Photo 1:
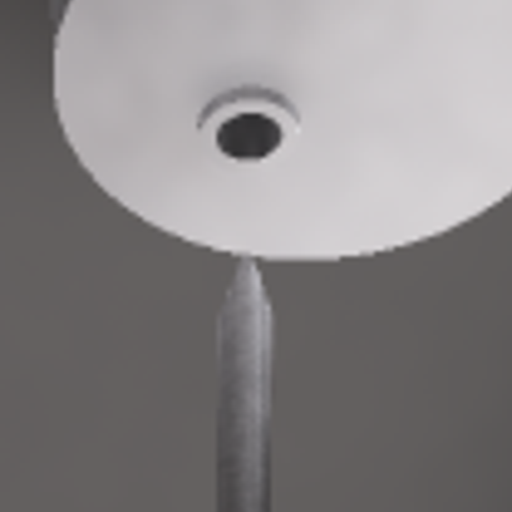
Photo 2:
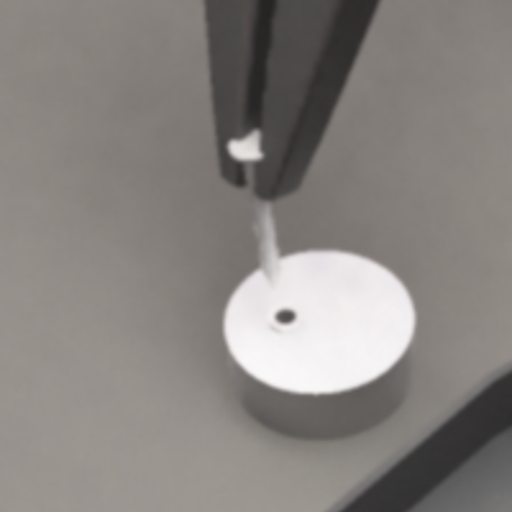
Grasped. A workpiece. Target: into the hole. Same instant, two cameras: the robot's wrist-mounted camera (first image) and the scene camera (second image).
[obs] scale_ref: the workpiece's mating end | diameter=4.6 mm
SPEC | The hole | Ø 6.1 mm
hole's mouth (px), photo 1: [249, 137]
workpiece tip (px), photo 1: [247, 255]
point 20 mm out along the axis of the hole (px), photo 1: [261, 306]
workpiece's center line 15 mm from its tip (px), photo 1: [245, 389]
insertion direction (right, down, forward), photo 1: [-0.05, -0.86, 0.52]
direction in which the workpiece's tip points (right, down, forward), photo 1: [0.02, -0.86, 0.51]
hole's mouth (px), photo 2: [285, 316]
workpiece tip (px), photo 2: [274, 288]
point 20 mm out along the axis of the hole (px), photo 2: [280, 263]
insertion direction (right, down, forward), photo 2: [0.07, 0.68, 0.73]
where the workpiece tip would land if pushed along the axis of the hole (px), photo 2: [277, 320]
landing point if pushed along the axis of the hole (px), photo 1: [240, 154]
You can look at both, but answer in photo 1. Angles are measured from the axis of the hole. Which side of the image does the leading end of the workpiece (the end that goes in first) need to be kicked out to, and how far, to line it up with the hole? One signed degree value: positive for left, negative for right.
4°
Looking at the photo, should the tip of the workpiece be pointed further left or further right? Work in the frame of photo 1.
It should be pointed further left.
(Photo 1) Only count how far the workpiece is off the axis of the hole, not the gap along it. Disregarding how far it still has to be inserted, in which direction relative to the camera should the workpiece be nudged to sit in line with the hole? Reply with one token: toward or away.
toward
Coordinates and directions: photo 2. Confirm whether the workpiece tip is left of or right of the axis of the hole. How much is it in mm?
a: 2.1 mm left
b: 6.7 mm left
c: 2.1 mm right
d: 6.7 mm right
a
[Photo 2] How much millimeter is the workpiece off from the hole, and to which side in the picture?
2.1 mm to the left
